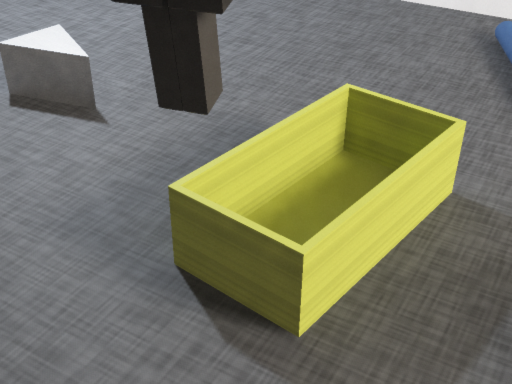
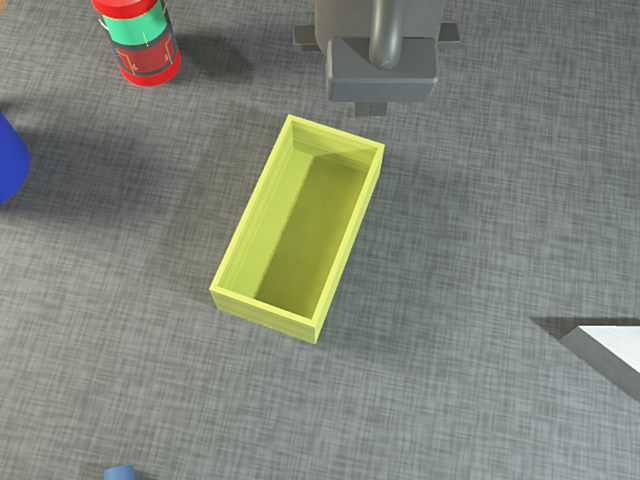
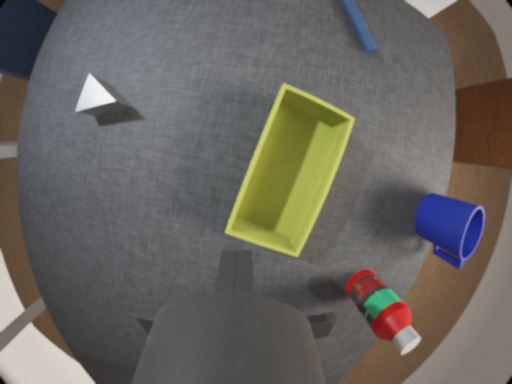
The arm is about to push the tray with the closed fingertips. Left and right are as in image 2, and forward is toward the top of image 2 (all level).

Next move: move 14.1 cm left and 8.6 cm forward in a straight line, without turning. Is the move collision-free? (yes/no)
yes
